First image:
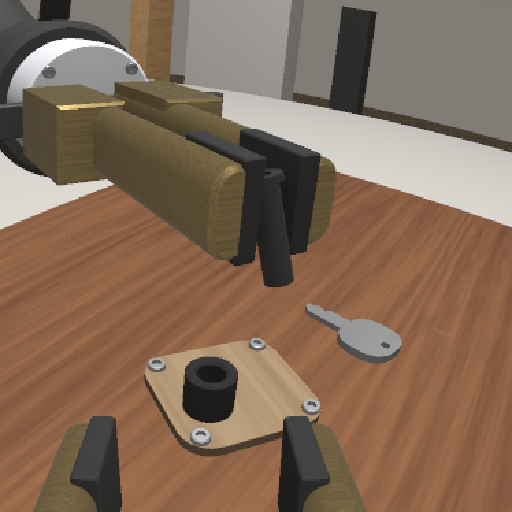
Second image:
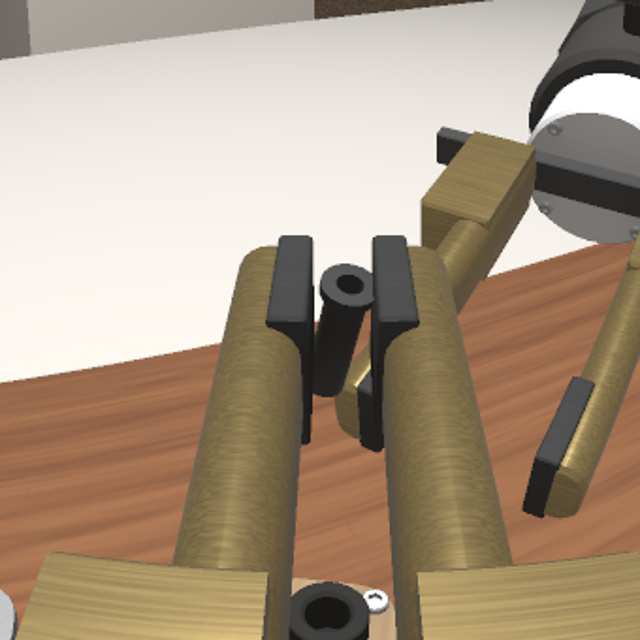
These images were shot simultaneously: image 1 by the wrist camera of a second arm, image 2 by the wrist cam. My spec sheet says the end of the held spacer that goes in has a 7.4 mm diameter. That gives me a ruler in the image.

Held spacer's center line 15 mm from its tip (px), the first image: [269, 223]
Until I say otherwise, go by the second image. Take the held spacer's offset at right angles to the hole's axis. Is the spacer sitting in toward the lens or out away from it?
out
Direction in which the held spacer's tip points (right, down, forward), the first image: [0.19, 0.90, 0.39]
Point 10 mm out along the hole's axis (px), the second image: [327, 583]
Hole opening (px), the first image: [211, 371]
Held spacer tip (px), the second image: [324, 382]
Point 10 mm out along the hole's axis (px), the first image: [214, 345]
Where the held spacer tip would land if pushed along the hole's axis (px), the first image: [256, 414]
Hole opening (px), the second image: [327, 611]
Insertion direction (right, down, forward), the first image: [-0.07, 0.86, 0.51]
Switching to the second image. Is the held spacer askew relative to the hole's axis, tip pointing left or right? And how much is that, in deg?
9.1° left
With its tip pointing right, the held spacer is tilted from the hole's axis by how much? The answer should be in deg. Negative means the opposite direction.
-9.1
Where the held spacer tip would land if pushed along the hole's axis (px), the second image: [324, 531]
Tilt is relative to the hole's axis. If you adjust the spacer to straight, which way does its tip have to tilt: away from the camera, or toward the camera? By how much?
Toward the camera, 14.5 degrees
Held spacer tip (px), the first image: [278, 281]
